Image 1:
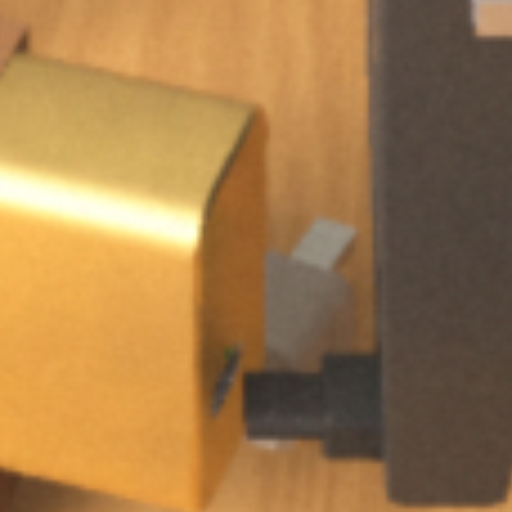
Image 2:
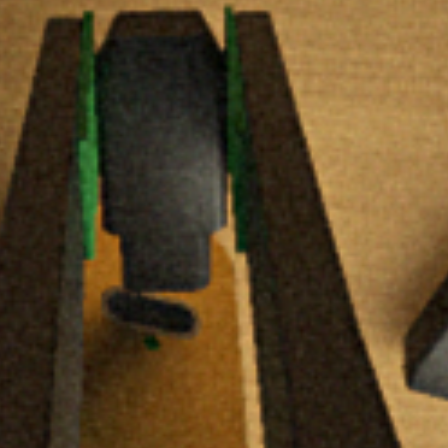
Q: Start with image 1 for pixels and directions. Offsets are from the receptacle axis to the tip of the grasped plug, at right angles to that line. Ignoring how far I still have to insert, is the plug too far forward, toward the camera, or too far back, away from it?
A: It's too far back.
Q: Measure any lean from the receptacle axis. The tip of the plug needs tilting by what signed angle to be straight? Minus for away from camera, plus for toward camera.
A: -16°
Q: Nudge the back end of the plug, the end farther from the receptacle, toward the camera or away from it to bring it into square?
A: Toward the camera
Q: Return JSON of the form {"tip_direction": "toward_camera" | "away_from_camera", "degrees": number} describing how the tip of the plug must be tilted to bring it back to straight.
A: {"tip_direction": "away_from_camera", "degrees": 16}
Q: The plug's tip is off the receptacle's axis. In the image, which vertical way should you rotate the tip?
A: Up
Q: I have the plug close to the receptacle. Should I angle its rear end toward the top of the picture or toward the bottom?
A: Bottom
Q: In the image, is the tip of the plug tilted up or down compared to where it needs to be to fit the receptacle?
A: down
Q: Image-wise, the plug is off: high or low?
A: Low
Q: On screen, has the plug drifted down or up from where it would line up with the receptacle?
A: Down
